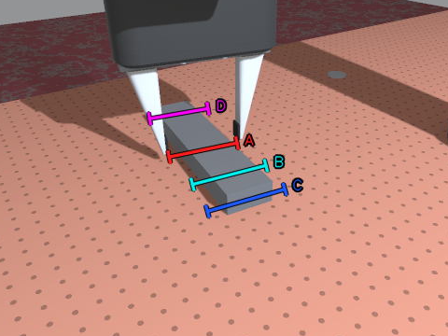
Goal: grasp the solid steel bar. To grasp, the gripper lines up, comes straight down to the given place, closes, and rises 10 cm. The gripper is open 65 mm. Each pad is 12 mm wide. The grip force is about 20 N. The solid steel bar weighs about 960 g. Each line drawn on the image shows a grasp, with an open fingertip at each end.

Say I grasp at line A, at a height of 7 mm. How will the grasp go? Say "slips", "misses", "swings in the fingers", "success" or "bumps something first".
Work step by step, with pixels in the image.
Open fingertips: (169, 156) and (237, 142)
Way in: clear.
The fingers overlap it by 11 mm from their tips.
Width at the pads: 39 mm
Once gripped, the pads press on it about 5° from head-on.
Weight: about 960 g
Center of mass: (203, 147), 1 mm horizontally from the middle of where it's gripped
The pads can hold that.
Answer: success
